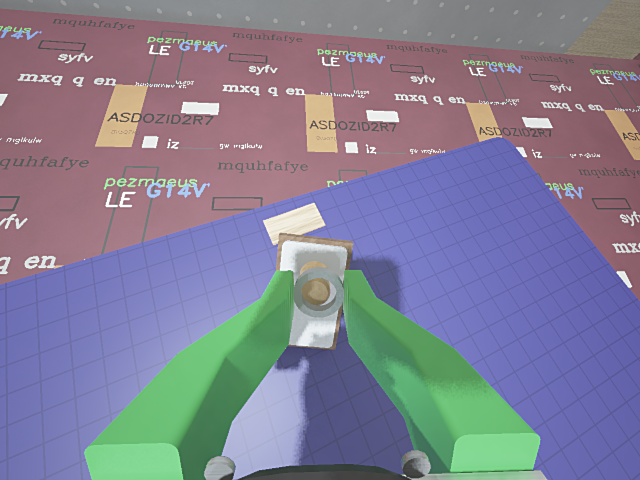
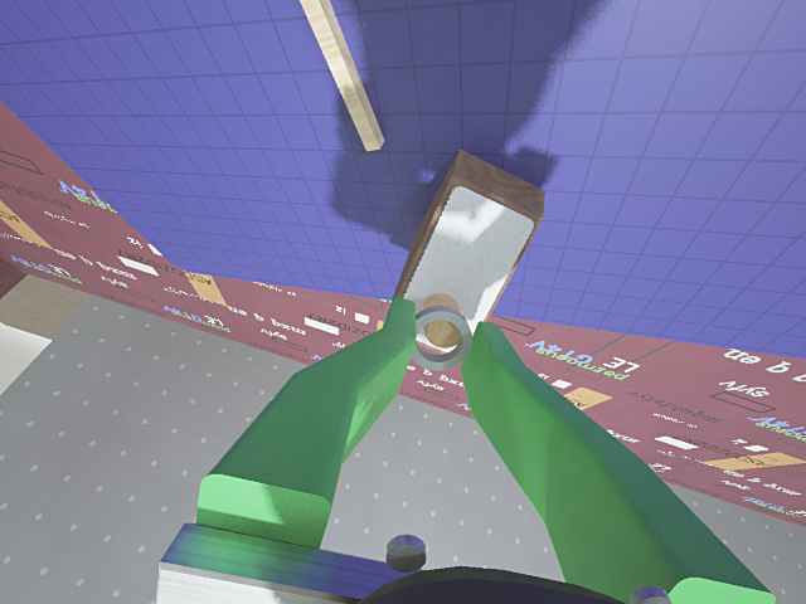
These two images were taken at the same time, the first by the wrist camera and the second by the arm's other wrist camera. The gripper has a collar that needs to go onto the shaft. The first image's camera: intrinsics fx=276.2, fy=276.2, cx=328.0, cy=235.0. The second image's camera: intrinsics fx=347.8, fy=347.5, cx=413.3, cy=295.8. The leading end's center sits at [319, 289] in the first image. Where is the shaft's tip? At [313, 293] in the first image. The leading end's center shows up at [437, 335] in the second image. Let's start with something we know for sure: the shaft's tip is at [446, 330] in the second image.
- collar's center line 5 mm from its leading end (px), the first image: [318, 294]
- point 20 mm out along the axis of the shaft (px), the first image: [313, 314]
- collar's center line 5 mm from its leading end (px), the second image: [439, 340]
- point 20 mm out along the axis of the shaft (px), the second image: [452, 351]
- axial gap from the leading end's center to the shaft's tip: 1.0 mm
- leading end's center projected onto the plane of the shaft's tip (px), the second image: [437, 334]
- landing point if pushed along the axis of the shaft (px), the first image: [319, 288]

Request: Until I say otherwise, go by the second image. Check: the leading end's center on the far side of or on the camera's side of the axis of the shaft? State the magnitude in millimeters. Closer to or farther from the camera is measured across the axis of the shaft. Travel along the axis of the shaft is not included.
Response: far side, 0.8 mm

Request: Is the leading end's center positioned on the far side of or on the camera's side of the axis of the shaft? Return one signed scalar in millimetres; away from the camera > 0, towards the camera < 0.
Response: 0.8

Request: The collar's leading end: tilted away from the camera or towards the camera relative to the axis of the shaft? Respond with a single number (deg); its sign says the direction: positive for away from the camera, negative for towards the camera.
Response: -4

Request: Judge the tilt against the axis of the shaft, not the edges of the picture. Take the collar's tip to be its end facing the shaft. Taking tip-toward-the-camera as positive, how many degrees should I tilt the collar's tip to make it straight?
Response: -4 degrees

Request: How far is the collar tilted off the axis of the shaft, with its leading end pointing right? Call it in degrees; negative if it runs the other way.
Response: 0
